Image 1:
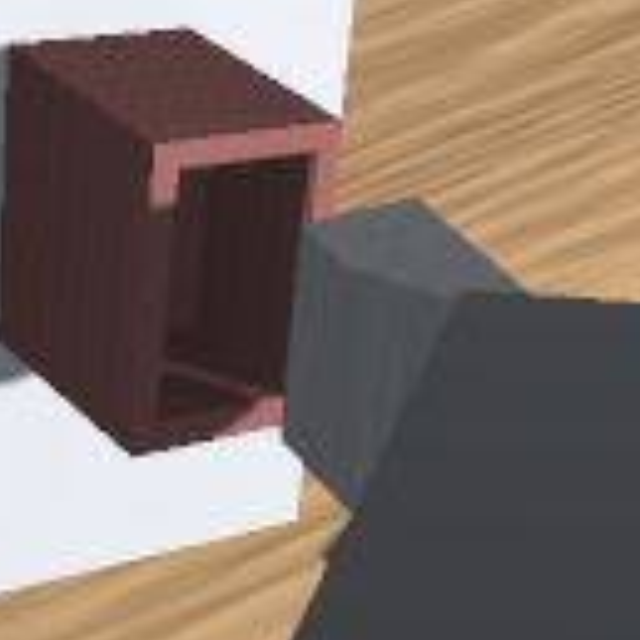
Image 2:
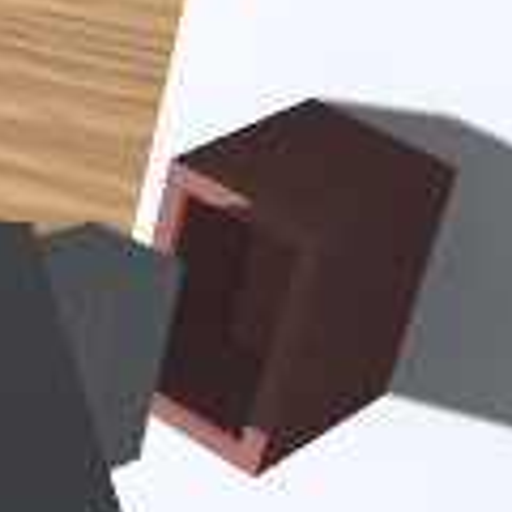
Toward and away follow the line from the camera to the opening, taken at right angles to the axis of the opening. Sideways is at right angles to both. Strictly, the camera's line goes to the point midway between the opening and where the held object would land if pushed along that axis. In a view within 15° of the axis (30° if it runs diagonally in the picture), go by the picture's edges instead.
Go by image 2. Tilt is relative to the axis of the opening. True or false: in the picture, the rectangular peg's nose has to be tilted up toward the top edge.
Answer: True
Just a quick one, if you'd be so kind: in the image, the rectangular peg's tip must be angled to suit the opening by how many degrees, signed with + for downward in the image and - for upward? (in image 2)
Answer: -5°
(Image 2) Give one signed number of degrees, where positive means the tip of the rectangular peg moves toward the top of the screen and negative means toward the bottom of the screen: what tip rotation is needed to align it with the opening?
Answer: 5
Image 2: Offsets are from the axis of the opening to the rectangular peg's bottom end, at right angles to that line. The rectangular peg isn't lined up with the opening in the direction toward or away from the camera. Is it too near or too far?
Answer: Too far
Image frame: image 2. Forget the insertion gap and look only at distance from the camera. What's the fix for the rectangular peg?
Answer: Move it toward the camera.
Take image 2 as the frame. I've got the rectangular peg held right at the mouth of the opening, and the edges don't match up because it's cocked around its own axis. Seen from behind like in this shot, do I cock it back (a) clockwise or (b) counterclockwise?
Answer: a
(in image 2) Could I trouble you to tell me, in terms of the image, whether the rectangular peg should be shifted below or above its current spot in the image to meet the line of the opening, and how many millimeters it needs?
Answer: Below, 3 mm
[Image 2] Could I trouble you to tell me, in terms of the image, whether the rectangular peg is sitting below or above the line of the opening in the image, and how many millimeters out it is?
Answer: Above, 3 mm
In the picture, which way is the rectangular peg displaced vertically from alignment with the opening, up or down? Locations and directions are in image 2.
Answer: Up
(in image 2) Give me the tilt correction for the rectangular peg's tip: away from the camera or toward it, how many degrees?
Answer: Toward the camera, 6°
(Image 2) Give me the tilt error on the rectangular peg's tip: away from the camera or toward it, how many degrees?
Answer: Away from the camera, 6°
